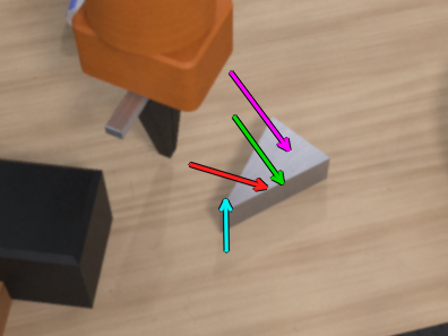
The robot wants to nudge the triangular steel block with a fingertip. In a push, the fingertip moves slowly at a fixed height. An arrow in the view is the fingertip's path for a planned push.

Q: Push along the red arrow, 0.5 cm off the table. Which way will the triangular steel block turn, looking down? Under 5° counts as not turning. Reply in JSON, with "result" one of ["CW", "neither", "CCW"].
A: {"result": "CCW"}
